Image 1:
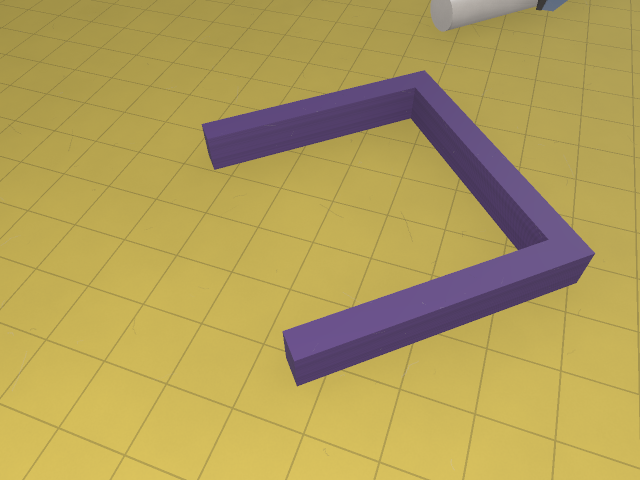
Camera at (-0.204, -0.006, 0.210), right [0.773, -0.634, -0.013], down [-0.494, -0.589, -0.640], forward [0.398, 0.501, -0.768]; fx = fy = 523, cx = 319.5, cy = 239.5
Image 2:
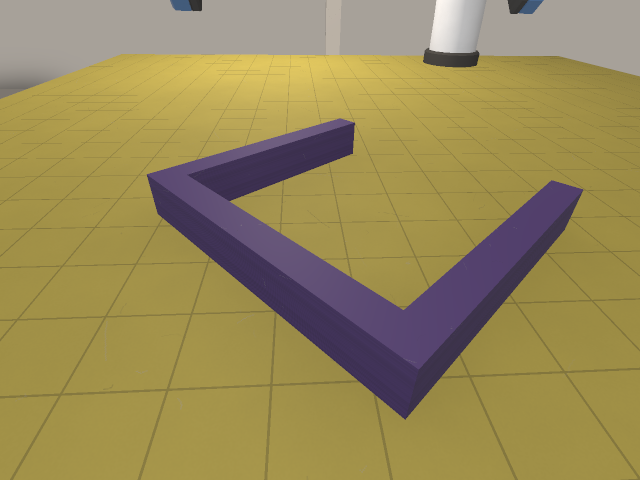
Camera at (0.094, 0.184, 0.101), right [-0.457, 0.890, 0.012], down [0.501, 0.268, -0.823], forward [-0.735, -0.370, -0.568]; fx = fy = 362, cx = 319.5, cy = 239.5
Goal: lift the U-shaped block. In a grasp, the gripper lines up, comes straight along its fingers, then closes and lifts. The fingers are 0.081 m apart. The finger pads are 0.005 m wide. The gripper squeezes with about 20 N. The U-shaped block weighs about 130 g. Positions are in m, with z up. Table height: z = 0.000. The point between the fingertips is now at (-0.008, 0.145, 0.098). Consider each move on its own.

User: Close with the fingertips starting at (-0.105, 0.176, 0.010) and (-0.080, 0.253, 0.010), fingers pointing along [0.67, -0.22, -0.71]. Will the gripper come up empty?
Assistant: No.

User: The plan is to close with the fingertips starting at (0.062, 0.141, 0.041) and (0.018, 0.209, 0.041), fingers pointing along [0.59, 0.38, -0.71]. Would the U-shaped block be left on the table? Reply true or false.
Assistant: true
